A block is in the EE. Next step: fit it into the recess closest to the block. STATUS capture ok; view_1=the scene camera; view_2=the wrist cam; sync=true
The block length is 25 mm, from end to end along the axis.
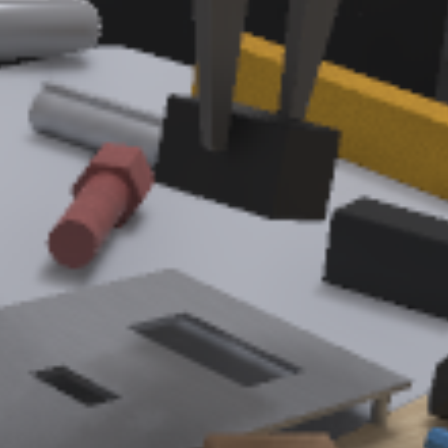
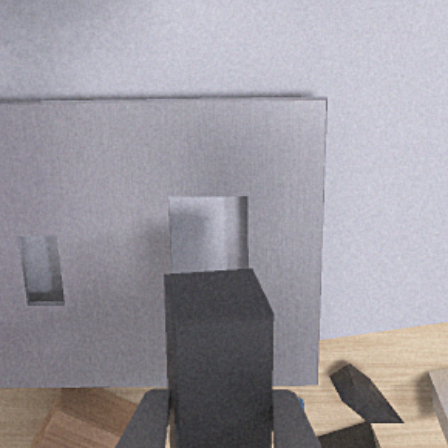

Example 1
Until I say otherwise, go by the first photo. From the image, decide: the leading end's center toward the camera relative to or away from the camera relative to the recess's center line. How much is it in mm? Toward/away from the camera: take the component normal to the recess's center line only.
away, 0.7 mm

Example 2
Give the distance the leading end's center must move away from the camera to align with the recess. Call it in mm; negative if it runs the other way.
-0.7

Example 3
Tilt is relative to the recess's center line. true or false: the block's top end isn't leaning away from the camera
false

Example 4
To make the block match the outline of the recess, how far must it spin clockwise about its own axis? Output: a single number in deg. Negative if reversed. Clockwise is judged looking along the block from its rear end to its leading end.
-1

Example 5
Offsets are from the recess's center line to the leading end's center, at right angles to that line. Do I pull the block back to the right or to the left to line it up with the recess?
left

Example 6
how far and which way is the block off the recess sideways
1.4 mm right

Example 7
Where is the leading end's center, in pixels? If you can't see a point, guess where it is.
x=237, y=202

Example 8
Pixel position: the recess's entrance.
x=214, y=348

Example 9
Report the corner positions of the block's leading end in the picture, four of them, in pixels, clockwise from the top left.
x=156, y=183, x=206, y=186, x=321, y=221, x=271, y=220

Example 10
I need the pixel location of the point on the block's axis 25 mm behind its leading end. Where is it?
x=253, y=113

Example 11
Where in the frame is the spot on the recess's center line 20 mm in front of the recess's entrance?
x=222, y=281

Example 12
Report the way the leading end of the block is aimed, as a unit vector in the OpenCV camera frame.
[-0.17, 0.98, 0.12]

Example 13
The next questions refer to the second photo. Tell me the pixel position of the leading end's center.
x=209, y=355

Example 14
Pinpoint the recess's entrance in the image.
x=210, y=269

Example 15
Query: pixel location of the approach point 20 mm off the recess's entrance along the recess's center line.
x=207, y=304

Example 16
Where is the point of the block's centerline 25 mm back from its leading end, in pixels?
x=224, y=414

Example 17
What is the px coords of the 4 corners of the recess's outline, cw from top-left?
x=167, y=197, x=247, y=196, x=249, y=336, x=175, y=337

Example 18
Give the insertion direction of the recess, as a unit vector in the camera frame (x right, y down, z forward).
[0.01, -0.37, 0.93]

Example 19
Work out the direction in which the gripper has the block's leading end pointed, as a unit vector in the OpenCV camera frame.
[-0.16, -0.29, 0.94]

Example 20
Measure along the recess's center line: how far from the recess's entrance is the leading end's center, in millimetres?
43.3 mm

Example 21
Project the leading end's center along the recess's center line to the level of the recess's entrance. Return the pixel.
x=214, y=271

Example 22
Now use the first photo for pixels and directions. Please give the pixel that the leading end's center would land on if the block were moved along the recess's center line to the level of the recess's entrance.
x=219, y=348
